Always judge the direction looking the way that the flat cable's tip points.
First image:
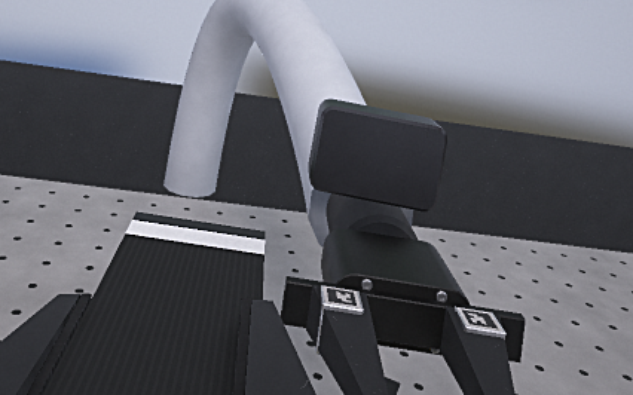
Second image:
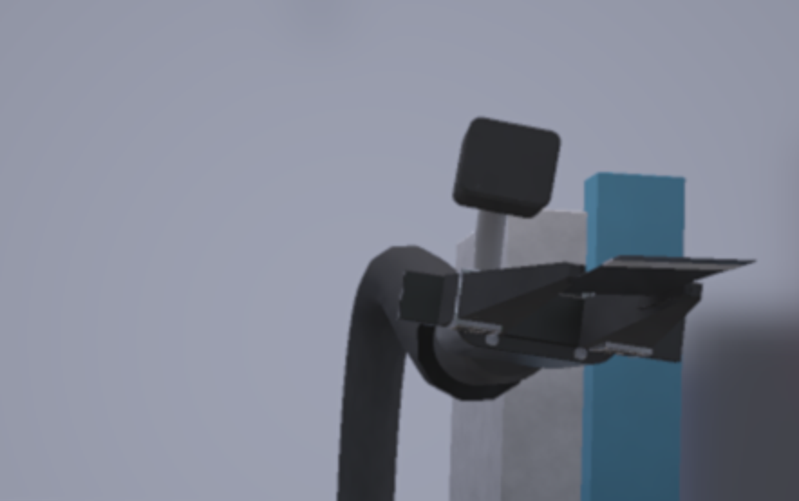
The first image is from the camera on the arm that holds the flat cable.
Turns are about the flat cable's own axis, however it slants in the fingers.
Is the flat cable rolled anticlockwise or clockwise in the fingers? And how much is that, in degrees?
7° clockwise
